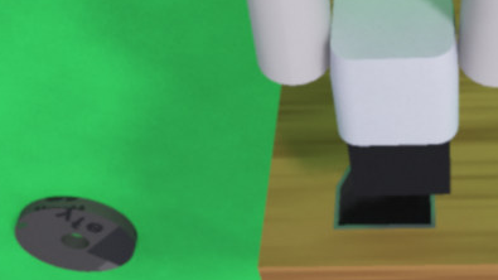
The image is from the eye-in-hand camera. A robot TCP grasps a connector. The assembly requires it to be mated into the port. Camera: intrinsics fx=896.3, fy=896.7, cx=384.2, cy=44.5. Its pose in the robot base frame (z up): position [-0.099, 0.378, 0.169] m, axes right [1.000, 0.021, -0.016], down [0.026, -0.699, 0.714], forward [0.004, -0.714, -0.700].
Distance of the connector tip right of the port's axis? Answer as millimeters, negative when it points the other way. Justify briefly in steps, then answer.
Tip at (402, 164), port at (385, 192)
Gap along the axis ≈ 12.9 mm
Pushed straight in, it lands at (405, 207)
Its miss has a component of 18.8 px right
Scale that way ≈ 5.56 px/mm
Offset = 18.8 / 5.56 = 3.4 mm
Answer: 3.4
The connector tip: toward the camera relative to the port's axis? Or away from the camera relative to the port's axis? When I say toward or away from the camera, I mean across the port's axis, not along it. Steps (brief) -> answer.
Tip at (402, 164), port at (385, 192)
Gap along the axis ≈ 12.9 mm
Pushed straight in, it lands at (405, 207)
Its miss has a component of 16.5 px toward the camera
Scale that way ≈ 4.64 px/mm
Offset = 16.5 / 4.64 = 3.6 mm
Answer: Toward
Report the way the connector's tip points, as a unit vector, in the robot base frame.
[0.08, -1.00, 0.00]
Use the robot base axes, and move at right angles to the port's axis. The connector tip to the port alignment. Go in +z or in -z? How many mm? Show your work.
Move right ≈ -3.4 mm, along [1.00, 0.07, -0.07]
Move away from the camera ≈ 3.5 mm, along [-0.07, 0.00, -1.00]
z: -3.4 × -0.07 + 3.5 × -1.0 = -3.3 mm
Answer: -z, 3.3 mm
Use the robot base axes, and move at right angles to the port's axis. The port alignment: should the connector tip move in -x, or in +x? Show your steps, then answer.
Move right ≈ -3.4 mm, along [1.00, 0.07, -0.07]
Move away from the camera ≈ 3.5 mm, along [-0.07, 0.00, -1.00]
x: -3.4 × 1.0 + 3.5 × -0.07 = -3.6 mm
Answer: -x
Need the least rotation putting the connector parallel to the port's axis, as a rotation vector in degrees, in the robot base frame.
[0, 0, 0]
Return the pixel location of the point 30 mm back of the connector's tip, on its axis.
(393, 38)
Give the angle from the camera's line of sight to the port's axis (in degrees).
35°
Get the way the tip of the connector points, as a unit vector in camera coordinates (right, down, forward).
[0.06, 0.70, 0.71]
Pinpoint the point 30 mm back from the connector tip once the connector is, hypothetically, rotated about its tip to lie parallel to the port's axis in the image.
(395, 38)
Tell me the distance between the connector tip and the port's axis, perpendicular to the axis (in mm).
4.9 mm
